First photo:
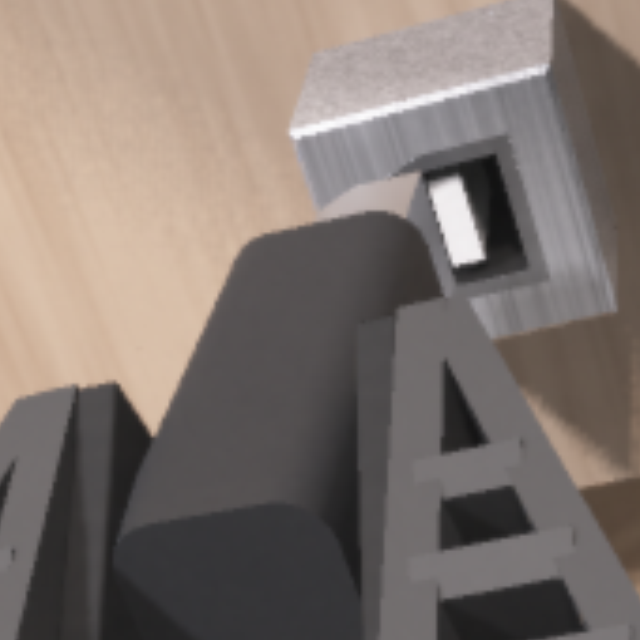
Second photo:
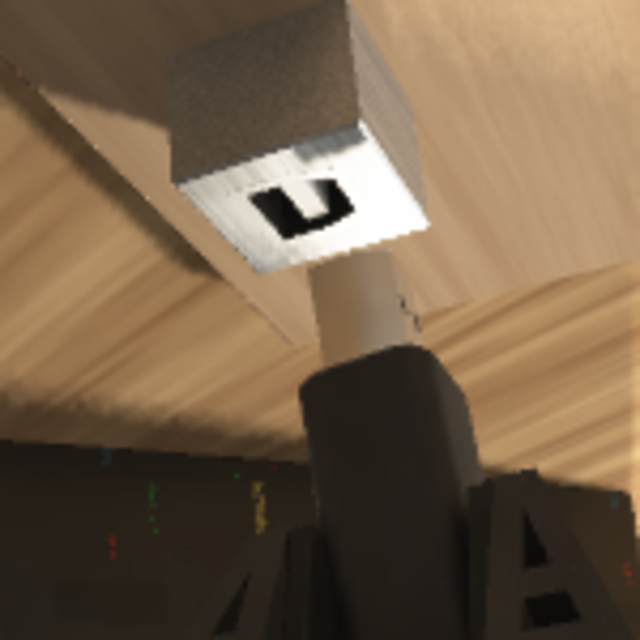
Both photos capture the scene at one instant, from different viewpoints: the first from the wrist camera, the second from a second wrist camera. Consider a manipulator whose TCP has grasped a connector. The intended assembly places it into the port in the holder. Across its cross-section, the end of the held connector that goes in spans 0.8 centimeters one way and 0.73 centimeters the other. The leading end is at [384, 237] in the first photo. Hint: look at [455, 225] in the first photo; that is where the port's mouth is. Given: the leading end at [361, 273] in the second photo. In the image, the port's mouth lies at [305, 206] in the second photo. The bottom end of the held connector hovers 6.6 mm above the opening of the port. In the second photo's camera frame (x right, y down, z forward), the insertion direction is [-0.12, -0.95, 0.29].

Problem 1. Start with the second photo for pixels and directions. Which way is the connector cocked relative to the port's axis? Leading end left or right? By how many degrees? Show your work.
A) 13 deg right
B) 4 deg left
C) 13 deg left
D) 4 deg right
Leading end at [361, 273]
30 mm back along its center line: [421, 585]
If it were straight, that would be at [399, 591]
The difference has a component of 23.0 px right
At about 12.32 px/mm, that's 23.0 / 12.32 = 1.9 mm
Its rear end leans asin(1.9 / 30) = 4° that way, so its leading end points left
So: B
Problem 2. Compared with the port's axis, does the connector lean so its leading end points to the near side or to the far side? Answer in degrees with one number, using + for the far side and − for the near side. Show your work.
If it were straight, the connector would be seen about 59° from end-on
It's seen about 58° from end-on
Its rear end leans 59 - 58 = 1° to the near side, so its leading end points to the far side
So: +1
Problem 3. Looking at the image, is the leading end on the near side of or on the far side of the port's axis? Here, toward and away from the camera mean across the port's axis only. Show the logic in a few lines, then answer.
The second photo: leading end at [361, 273], port at [305, 206]
The first photo: leading end at [384, 237], port at [455, 225]
Let g be the gap along the axis, d the offset away from the second photo's camera, and s the offset to the right in the second photo
s ≈ 4.3 mm
In the second photo it looks 6.6 mm out along the axis: 0.83 g + 0.56 d - 0.01 s = 6.6
In the first photo it looks 1.3 mm out along the axis: 0.43 g - 0.9 d + 0.06 s = 1.3
Solving: g = 6.6 mm, d = 2.0 mm
So: Far side
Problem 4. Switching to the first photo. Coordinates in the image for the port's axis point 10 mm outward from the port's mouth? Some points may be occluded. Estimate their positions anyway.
[446, 293]
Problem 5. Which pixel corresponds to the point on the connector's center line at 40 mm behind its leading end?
[262, 606]
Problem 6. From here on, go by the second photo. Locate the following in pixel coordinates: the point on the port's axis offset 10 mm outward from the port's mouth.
[315, 300]
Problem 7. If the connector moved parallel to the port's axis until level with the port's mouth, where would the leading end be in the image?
[353, 212]
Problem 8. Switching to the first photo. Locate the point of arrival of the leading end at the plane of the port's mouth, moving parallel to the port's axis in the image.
[392, 194]
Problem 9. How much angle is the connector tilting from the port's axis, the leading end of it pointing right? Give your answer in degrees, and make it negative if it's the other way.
+3
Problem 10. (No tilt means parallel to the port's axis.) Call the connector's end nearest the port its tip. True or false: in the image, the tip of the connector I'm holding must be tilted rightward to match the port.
False
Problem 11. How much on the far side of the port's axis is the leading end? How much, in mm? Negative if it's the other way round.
-1.5
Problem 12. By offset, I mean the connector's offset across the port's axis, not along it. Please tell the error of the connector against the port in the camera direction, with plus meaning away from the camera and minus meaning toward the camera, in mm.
-1.5 mm
